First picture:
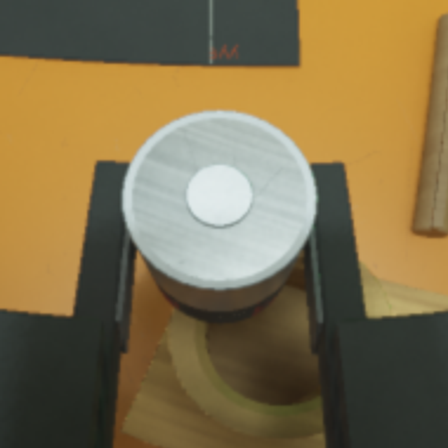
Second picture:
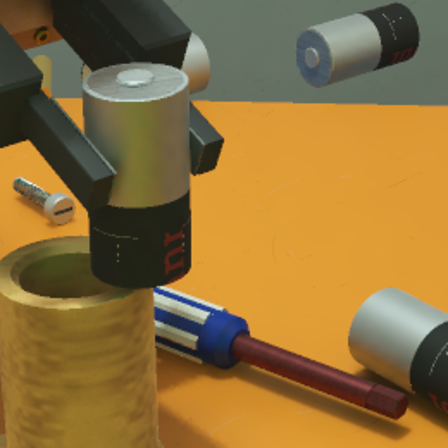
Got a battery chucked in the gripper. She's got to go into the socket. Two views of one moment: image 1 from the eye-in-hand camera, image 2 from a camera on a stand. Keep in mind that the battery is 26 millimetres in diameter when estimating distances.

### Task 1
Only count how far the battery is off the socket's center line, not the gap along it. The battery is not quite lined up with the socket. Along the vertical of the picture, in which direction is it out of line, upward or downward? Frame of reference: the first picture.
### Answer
Upward
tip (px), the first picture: (220, 258)
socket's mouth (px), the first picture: (282, 334)
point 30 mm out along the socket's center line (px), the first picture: (296, 321)
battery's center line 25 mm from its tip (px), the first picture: (219, 233)
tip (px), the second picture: (141, 266)
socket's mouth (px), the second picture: (72, 269)
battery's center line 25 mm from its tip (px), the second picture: (138, 176)
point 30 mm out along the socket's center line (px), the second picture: (65, 162)
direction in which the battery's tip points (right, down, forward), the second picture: [0.06, 0.84, 0.54]
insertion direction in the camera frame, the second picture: [0.06, 0.84, 0.54]
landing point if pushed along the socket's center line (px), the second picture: (141, 276)
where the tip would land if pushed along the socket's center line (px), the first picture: (220, 261)
